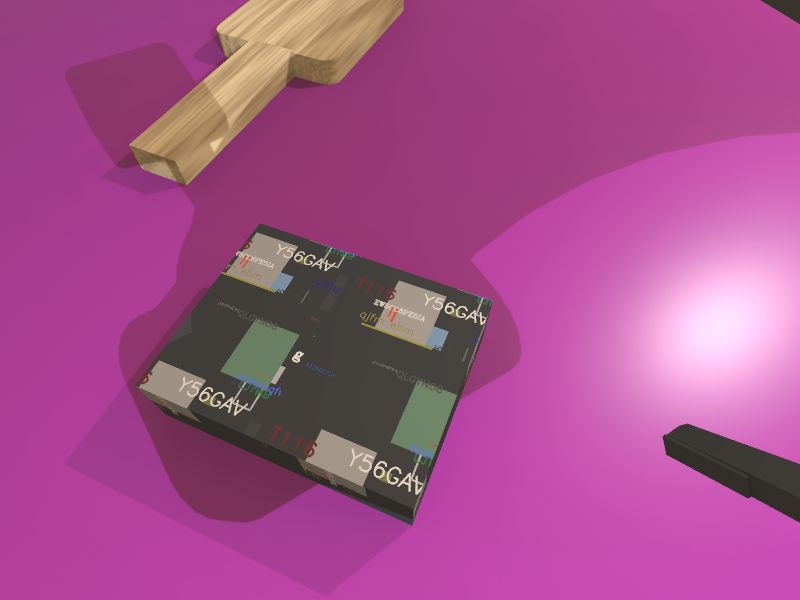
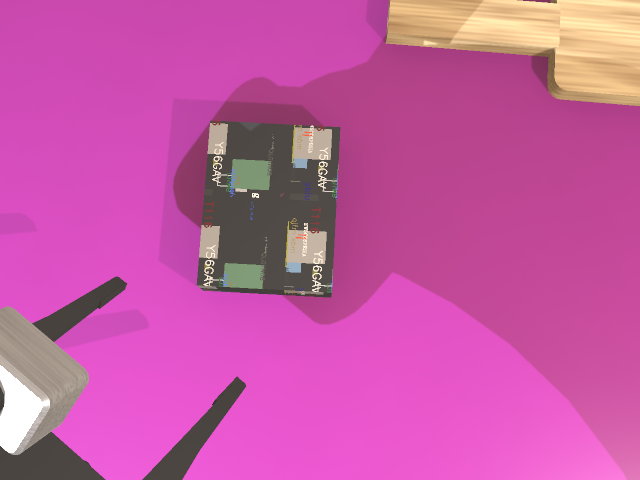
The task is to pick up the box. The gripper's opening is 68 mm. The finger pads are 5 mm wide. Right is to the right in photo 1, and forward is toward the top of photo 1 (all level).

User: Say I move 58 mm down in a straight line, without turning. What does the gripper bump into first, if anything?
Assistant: The table
